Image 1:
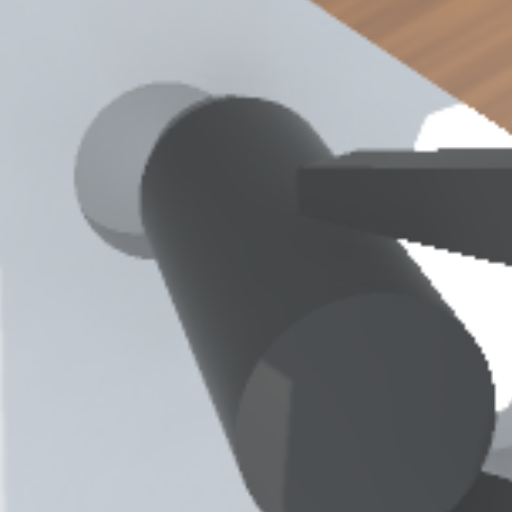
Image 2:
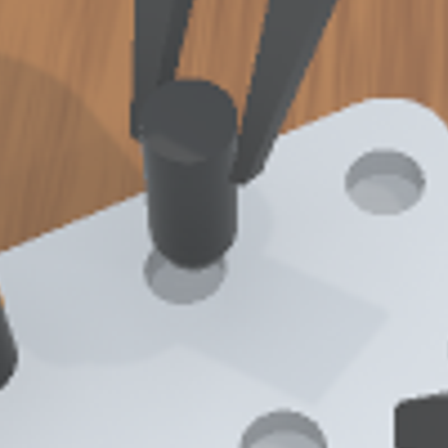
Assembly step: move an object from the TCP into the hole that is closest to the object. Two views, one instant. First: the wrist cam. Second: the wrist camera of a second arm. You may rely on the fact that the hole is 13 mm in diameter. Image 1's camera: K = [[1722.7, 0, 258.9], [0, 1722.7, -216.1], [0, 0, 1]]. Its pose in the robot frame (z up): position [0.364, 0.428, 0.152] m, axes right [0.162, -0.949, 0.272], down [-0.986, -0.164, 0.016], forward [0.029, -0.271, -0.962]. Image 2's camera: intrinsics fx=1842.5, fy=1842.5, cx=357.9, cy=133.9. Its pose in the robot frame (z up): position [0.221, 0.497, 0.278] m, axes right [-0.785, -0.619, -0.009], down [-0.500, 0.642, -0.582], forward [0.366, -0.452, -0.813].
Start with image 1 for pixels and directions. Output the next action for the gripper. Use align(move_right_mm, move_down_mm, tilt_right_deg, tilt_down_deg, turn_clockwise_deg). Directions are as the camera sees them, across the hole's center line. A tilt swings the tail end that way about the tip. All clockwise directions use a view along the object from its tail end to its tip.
align(-4.0, 0.7, 3, -6, 0)
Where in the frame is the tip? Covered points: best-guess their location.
(218, 159)
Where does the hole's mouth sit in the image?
(162, 170)
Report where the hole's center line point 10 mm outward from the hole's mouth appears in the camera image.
(194, 205)
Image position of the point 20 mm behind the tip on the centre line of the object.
(279, 267)
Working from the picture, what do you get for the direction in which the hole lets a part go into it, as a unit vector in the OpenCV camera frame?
[-0.27, -0.02, 0.96]
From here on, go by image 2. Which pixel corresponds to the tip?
(194, 245)
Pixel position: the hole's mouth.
(185, 268)
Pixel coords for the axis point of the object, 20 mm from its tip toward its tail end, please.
(191, 186)
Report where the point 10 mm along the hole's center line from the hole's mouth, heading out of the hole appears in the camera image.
(179, 234)
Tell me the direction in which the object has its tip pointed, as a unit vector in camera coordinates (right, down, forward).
[-0.06, 0.49, 0.87]
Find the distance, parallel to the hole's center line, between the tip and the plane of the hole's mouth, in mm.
0.7 mm
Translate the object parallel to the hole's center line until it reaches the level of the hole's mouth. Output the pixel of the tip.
(194, 247)
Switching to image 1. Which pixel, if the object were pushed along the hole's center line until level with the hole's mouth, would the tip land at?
(215, 157)
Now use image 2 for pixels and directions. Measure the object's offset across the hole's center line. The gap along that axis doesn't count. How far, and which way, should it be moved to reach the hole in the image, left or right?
2.0 mm left
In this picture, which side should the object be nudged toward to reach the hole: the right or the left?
It should be nudged toward the left.
